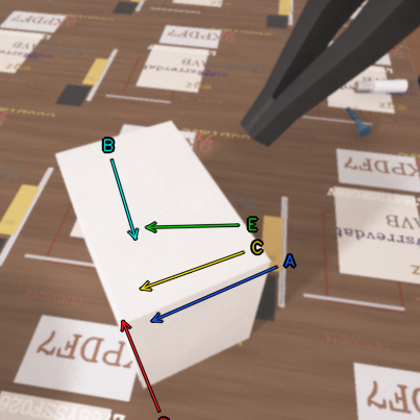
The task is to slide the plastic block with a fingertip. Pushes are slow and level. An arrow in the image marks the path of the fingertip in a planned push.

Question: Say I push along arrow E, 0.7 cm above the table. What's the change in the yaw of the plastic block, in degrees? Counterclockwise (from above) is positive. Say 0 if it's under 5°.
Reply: 25
